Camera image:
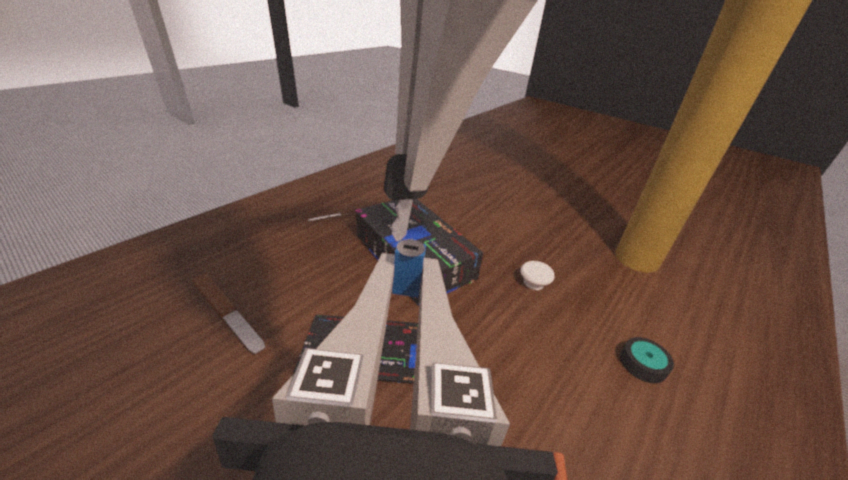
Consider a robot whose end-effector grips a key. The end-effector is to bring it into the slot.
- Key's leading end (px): [397, 239]
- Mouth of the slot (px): [410, 247]
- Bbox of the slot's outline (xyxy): [402, 244, 419, 250]
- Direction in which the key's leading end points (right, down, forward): [-0.18, 0.80, 0.58]
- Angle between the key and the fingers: 5 deg

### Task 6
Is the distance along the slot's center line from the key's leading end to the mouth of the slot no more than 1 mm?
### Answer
Yes
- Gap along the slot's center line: 0.4 mm
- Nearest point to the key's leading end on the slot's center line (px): [411, 246]
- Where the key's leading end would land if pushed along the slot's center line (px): [397, 239]

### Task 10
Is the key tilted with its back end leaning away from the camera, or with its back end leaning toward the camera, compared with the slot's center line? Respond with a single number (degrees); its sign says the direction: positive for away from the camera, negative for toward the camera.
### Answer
0

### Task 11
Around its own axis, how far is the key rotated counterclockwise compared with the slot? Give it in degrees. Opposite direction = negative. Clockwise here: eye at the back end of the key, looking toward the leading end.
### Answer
31

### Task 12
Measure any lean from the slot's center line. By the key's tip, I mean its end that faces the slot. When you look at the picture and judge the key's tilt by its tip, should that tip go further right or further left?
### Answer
The tip should go further right.

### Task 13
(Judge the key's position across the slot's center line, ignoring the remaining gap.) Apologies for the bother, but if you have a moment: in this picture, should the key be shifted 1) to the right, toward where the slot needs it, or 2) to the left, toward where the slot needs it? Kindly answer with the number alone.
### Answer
1

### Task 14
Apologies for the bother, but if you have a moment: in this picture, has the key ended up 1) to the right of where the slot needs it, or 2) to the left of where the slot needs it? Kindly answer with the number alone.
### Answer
2

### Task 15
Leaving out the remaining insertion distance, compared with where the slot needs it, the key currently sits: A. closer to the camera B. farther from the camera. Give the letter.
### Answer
B
